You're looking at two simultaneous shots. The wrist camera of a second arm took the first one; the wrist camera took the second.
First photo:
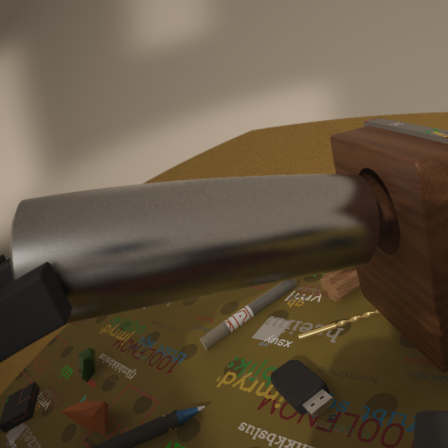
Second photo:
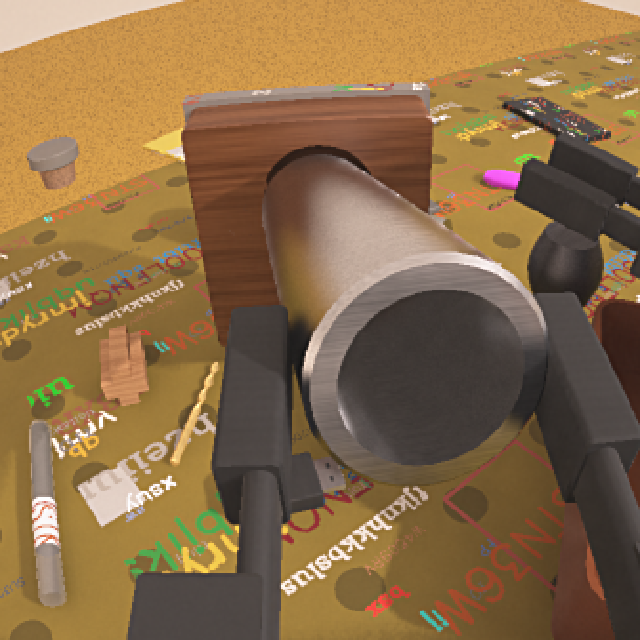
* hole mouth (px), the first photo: x=376, y=212
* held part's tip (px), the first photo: x=352, y=220
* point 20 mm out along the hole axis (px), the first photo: x=333, y=228
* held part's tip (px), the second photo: x=319, y=211
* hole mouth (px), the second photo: x=319, y=196
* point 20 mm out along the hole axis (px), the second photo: x=320, y=225
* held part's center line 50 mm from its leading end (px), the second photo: x=345, y=249
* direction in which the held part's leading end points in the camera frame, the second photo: [-0.14, -0.38, 0.91]
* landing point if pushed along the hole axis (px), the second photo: x=319, y=196
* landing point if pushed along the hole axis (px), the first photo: x=376, y=212
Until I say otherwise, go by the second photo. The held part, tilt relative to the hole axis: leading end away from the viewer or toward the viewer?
away
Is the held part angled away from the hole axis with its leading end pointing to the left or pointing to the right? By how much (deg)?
left, 7°
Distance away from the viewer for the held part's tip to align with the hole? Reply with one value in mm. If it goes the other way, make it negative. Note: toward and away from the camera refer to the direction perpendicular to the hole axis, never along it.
0.0
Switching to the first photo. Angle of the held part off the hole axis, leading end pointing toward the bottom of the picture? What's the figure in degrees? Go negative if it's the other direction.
13
